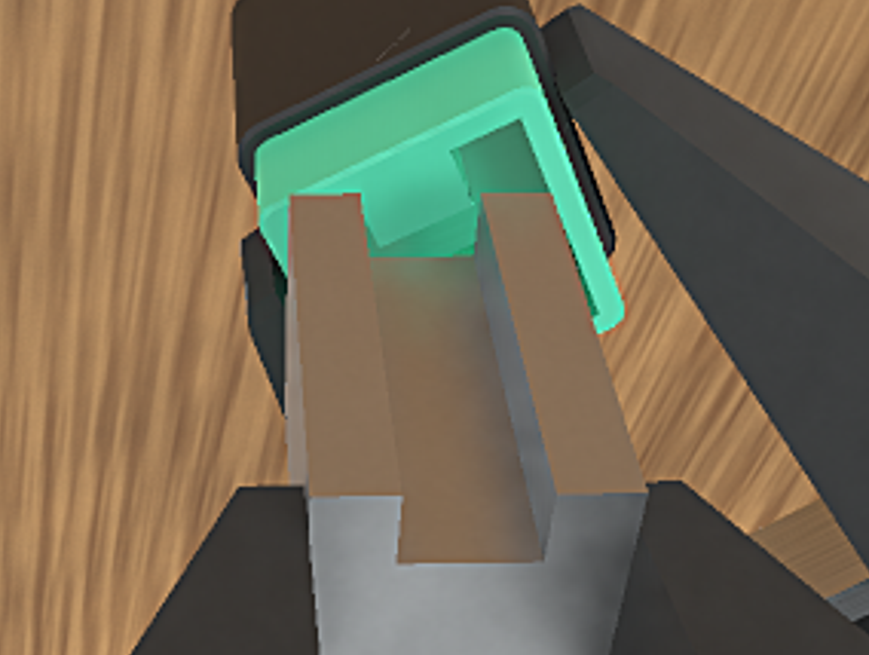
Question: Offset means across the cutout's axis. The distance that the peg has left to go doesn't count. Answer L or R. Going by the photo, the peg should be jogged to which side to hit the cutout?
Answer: R

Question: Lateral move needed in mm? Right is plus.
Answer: 3 mm

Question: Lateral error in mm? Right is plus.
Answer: -3 mm

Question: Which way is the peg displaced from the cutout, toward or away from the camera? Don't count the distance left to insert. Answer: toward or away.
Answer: toward

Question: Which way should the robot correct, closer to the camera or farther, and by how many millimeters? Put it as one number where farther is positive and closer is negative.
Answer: +3 mm

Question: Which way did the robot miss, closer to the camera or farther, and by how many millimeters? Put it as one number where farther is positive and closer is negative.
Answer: -3 mm

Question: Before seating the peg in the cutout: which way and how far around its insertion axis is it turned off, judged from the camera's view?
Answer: clockwise 27°

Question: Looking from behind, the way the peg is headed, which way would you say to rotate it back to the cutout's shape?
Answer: Counterclockwise.
